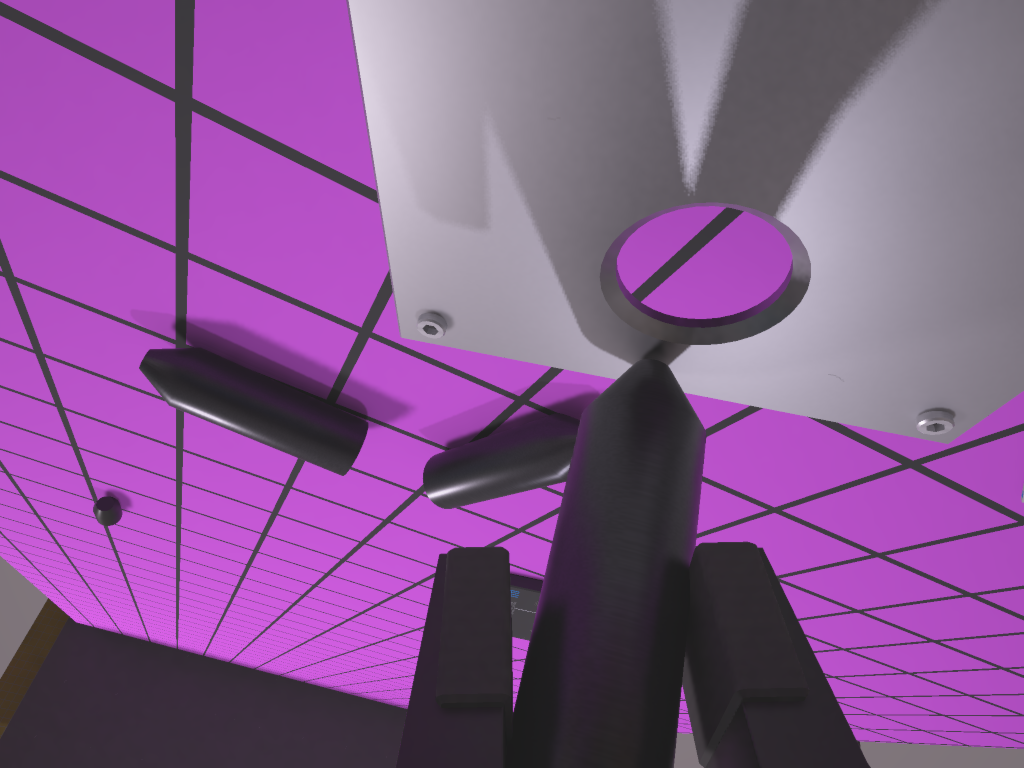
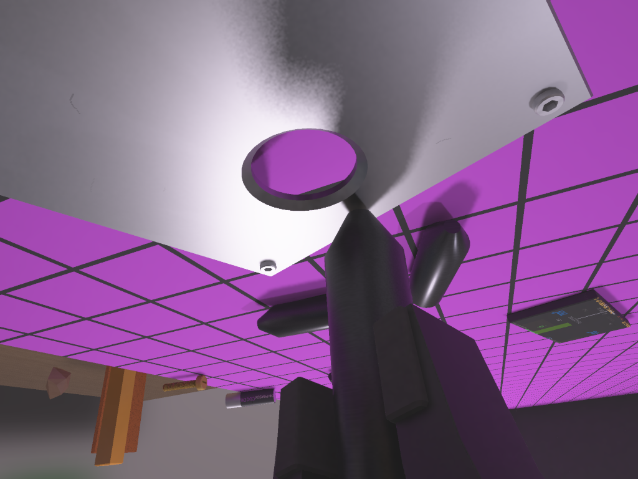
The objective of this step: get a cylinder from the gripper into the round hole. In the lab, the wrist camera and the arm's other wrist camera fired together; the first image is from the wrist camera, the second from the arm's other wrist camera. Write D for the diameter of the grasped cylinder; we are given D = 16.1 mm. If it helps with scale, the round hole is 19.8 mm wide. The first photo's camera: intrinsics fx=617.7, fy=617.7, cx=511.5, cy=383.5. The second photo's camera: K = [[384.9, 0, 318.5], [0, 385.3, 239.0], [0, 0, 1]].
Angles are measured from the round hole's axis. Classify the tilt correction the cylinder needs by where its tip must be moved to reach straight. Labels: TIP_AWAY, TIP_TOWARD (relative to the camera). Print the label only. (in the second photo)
TIP_AWAY

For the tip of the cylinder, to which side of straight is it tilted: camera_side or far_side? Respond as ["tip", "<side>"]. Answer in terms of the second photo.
["tip", "camera_side"]

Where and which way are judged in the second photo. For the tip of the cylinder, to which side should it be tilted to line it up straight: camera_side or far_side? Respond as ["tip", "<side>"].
["tip", "far_side"]

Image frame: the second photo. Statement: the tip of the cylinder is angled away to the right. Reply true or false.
true

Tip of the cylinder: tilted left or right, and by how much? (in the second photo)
Right by 2°

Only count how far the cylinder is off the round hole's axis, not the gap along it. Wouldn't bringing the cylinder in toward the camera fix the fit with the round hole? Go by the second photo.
Yes

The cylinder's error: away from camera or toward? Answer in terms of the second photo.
Away from the camera.

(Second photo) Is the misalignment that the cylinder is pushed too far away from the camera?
Yes

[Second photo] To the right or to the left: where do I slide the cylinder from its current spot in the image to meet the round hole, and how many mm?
To the left, 10 mm
